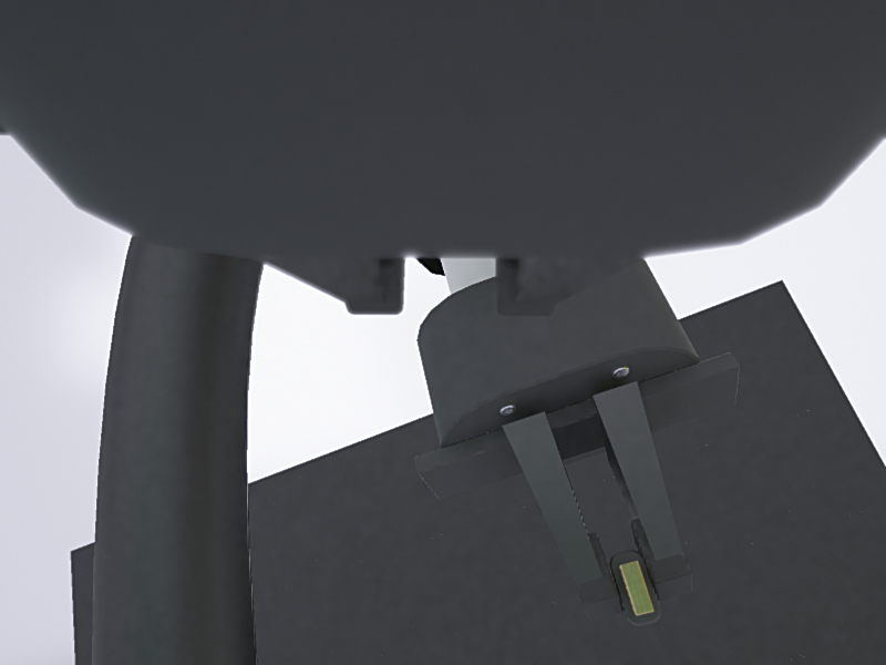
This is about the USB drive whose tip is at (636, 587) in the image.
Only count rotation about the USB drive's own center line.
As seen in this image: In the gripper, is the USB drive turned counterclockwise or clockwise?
Clockwise
